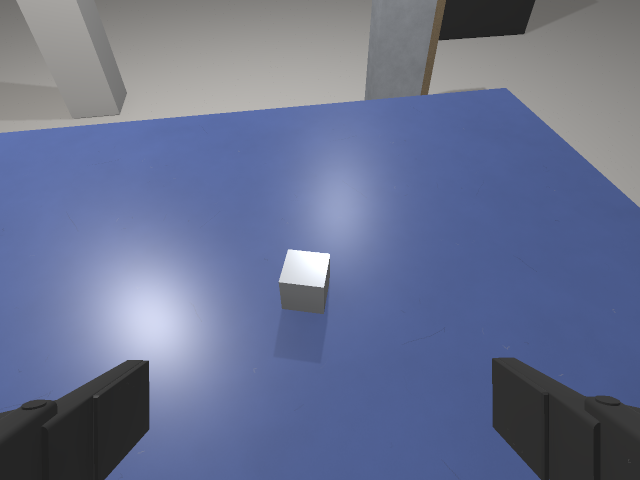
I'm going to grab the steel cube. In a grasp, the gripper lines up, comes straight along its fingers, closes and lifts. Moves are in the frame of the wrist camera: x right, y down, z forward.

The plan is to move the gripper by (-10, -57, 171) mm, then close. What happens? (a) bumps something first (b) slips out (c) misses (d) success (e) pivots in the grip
c
